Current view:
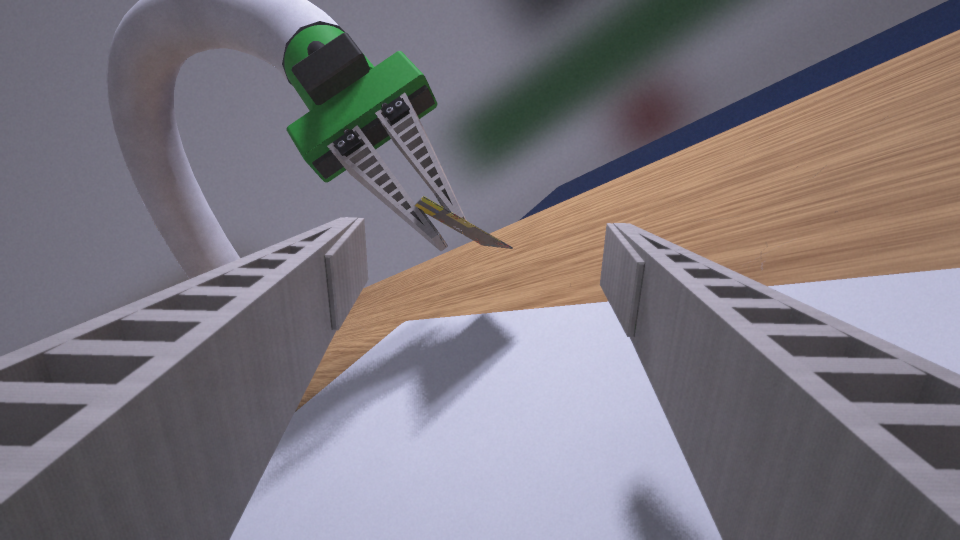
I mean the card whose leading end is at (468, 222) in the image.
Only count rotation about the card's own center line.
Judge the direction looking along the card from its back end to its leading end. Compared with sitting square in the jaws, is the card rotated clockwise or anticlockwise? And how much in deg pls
Clockwise, 25°
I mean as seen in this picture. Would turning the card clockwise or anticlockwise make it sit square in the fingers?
Clockwise
